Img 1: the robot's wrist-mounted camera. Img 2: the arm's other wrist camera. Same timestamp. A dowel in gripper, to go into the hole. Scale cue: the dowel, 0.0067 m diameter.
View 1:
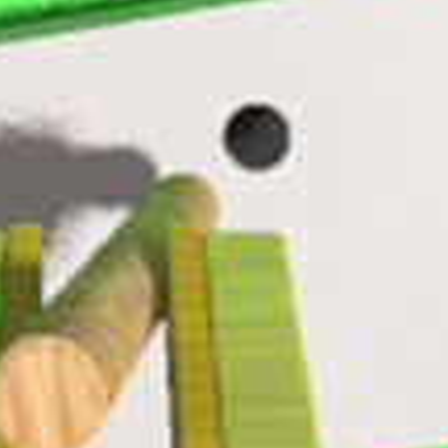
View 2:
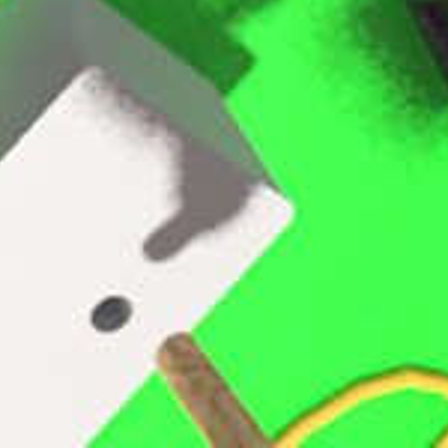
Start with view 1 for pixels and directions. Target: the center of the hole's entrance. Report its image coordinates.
(256, 137)
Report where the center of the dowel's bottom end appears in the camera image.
(184, 207)
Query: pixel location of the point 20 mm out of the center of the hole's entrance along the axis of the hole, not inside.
(275, 162)
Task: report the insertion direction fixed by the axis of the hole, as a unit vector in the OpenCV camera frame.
[0.00, 0.02, 1.00]
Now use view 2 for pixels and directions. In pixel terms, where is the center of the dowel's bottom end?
(173, 350)
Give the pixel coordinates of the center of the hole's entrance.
(111, 314)
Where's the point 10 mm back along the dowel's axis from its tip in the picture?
(205, 395)
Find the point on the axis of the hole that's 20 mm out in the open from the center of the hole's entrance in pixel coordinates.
(150, 411)
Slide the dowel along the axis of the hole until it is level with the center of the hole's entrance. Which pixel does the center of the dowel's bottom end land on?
(136, 265)
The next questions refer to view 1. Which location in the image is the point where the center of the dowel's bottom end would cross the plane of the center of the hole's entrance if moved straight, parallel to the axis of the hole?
(176, 180)
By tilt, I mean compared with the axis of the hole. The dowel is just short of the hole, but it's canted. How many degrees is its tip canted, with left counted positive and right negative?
-9°
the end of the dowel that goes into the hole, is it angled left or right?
right
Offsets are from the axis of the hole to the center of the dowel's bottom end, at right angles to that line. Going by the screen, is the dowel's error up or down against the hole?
The error is down on the screen.
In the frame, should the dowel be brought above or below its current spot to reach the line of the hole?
Above
